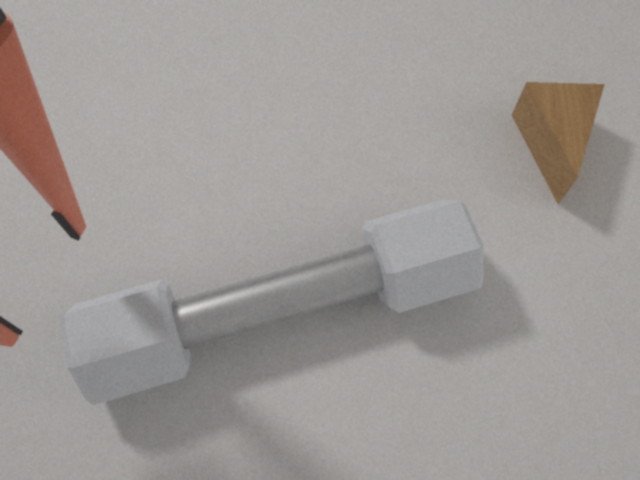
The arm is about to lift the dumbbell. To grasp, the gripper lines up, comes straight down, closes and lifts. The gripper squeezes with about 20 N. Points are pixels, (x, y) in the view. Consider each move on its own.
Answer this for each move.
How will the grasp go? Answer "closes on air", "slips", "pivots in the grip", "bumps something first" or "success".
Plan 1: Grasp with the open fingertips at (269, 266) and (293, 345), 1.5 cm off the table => success
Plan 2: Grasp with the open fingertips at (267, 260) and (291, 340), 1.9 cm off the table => success
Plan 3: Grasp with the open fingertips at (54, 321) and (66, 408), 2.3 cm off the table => closes on air
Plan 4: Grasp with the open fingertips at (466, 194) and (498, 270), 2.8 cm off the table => closes on air
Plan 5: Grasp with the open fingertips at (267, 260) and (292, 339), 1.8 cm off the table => success
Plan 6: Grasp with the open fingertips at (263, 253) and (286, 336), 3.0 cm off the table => slips
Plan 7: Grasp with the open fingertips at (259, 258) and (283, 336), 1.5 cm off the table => success
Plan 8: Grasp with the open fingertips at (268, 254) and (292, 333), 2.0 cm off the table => success
